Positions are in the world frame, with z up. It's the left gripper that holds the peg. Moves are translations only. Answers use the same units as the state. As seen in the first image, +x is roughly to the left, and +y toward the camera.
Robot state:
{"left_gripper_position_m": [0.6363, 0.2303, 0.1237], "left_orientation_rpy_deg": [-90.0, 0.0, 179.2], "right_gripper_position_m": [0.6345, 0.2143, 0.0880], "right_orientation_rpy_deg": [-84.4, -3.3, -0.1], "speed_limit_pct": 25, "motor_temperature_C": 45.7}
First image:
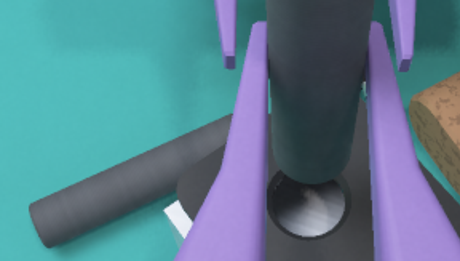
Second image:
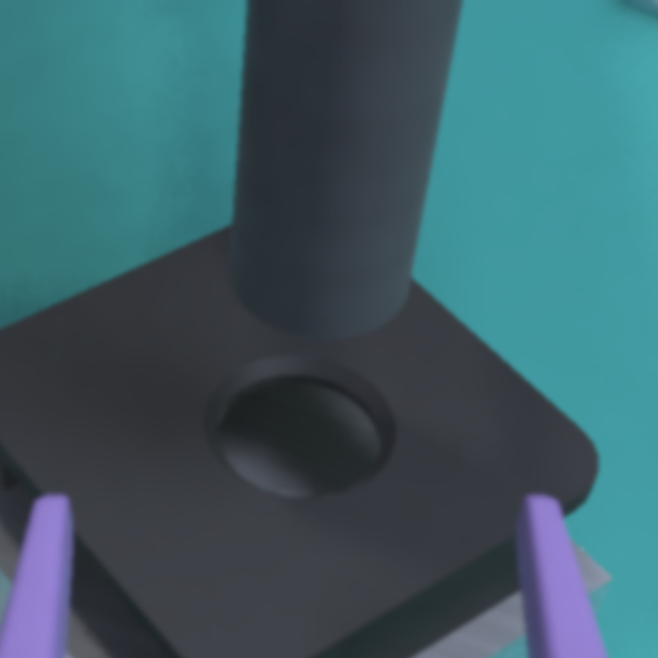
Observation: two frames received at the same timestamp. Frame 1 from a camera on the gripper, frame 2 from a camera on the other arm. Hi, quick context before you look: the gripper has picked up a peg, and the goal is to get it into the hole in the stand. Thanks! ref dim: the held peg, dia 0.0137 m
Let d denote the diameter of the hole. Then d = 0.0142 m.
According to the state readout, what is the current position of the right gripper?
[0.6345, 0.2143, 0.0880]
